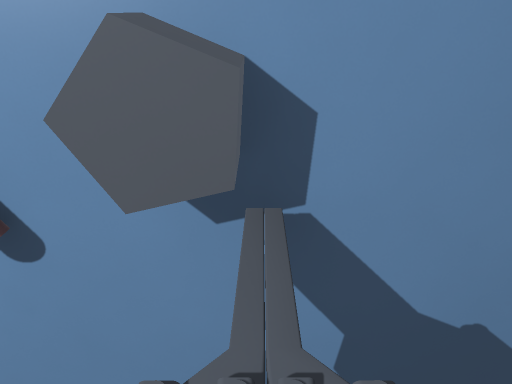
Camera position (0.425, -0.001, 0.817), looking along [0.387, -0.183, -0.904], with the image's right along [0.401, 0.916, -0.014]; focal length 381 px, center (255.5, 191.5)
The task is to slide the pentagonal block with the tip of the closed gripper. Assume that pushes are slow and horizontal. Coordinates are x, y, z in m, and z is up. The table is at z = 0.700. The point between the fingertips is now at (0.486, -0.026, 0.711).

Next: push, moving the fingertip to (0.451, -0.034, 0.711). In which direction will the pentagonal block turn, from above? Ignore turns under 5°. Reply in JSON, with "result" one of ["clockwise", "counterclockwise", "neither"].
{"result": "neither"}

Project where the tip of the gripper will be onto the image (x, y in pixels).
(190, 149)
